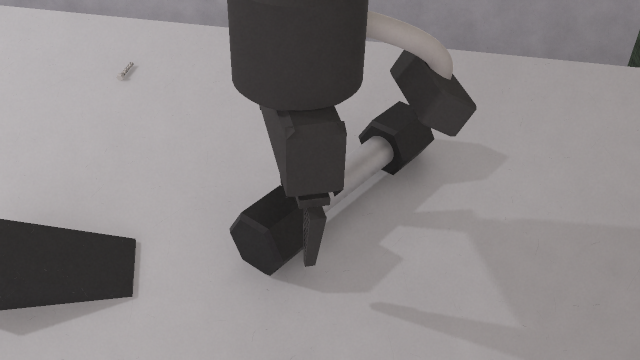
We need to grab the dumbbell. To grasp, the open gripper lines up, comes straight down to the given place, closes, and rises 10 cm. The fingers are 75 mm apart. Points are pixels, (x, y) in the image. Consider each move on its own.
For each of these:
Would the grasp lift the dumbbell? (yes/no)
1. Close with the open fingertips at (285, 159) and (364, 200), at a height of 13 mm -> yes
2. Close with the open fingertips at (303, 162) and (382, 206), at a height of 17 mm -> yes
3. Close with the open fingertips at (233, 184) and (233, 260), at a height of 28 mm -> no
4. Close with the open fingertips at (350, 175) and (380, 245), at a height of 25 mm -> no
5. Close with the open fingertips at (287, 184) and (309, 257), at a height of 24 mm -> no
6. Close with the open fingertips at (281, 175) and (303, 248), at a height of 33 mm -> no
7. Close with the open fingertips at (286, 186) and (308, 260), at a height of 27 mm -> no
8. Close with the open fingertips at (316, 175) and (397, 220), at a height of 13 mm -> yes
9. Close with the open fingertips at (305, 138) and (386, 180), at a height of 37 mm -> no
